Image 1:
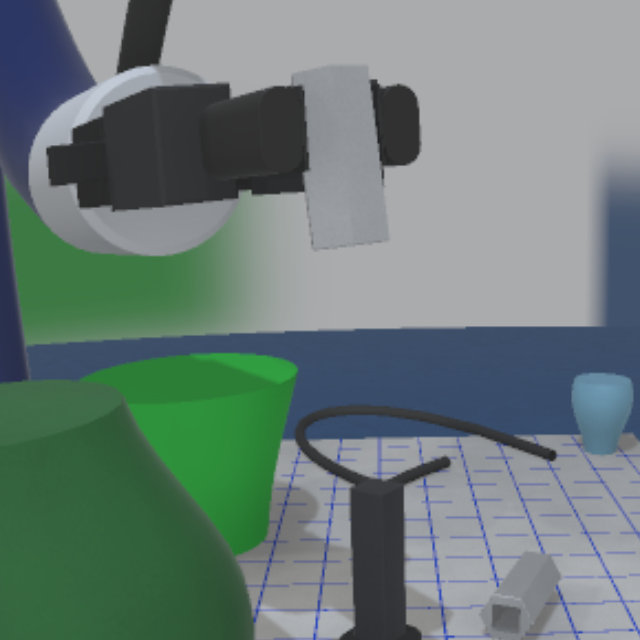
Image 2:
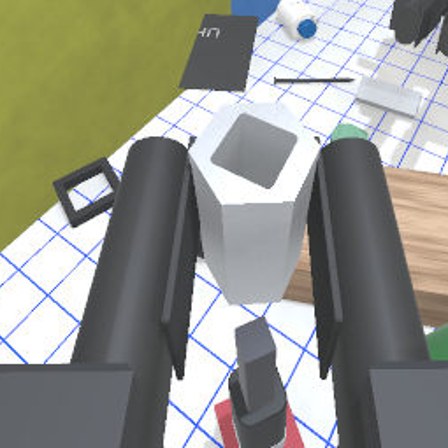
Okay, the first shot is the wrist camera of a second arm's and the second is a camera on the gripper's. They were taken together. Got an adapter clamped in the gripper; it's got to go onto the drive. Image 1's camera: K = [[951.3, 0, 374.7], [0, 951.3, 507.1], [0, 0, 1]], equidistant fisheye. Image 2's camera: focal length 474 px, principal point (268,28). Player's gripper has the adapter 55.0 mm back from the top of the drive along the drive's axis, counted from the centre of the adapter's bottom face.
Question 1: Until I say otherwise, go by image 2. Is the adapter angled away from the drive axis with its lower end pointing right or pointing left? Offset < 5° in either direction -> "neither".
neither
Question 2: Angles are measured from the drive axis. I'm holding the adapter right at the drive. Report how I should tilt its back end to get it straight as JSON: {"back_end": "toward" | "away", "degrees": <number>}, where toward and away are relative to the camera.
{"back_end": "away", "degrees": 7}
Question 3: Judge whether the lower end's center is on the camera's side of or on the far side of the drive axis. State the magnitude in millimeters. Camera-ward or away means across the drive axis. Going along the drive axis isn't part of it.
Camera's side, 7.0 mm
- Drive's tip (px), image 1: (376,486)
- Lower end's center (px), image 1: (350,245)
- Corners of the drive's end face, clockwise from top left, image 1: (347,488), (371,477), (405,484), (381,495)
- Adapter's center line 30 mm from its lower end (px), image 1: (333,114)
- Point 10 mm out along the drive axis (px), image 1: (375,445)
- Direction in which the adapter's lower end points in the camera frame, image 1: [0.12, 0.96, 0.26]
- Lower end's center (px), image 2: (252,258)
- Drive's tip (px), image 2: (254,338)
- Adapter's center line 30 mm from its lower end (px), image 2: (254,182)
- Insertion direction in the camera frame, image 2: [0.00, 0.82, 0.58]
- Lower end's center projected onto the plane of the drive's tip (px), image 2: (257,367)
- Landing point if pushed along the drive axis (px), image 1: (357,479)
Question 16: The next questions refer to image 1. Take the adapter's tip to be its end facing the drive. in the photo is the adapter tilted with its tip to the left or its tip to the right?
right
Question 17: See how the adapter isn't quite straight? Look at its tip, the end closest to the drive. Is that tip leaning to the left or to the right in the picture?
Right
